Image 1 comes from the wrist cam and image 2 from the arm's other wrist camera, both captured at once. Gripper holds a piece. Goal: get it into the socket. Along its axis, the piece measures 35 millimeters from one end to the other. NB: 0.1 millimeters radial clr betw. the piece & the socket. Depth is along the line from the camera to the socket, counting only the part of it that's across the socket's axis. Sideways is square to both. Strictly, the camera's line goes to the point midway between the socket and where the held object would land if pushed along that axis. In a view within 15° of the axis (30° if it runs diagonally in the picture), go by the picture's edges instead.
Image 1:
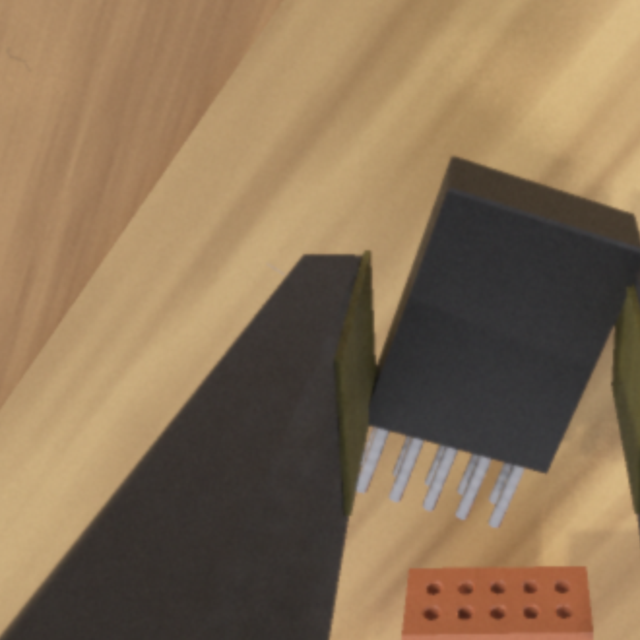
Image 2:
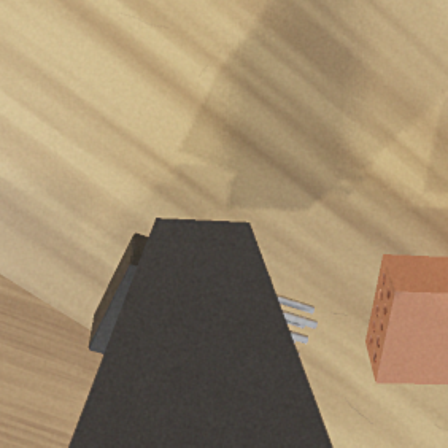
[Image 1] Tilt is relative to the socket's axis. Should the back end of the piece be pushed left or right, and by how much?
Left, 19°
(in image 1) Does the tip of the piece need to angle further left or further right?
Further right
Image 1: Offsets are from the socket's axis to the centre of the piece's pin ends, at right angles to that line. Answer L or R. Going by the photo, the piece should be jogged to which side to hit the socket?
R
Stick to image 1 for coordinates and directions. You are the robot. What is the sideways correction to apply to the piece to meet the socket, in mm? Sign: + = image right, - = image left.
+7.1 mm
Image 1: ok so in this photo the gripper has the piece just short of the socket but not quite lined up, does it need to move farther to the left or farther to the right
farther to the right
